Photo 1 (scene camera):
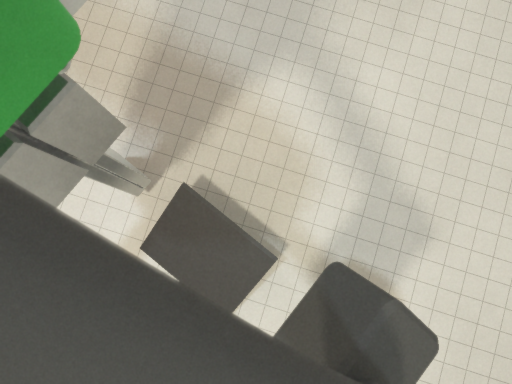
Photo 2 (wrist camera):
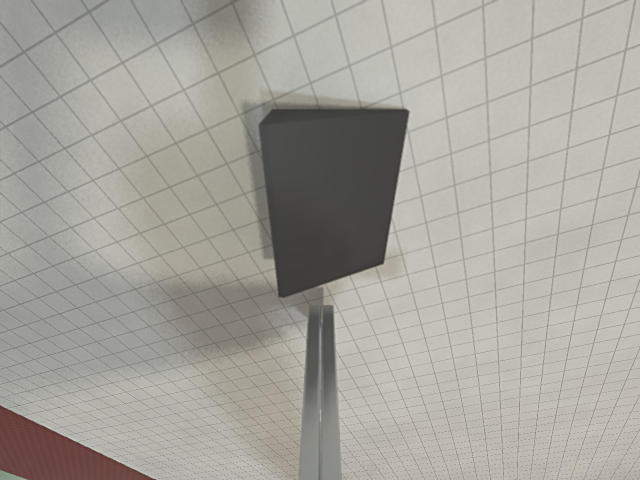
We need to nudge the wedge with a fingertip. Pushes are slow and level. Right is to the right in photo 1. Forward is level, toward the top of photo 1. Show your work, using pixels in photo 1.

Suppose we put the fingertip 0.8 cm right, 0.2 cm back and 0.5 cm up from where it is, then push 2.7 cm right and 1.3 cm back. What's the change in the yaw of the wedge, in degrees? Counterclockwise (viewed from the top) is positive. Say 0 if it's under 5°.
Center of mass: (213, 244)
Path: (141, 176) to (197, 204)
Looking along the push, its line passes 1.4 cm left of the center of mass.
Pushing on the left turns it clockwise.
Answer: -14
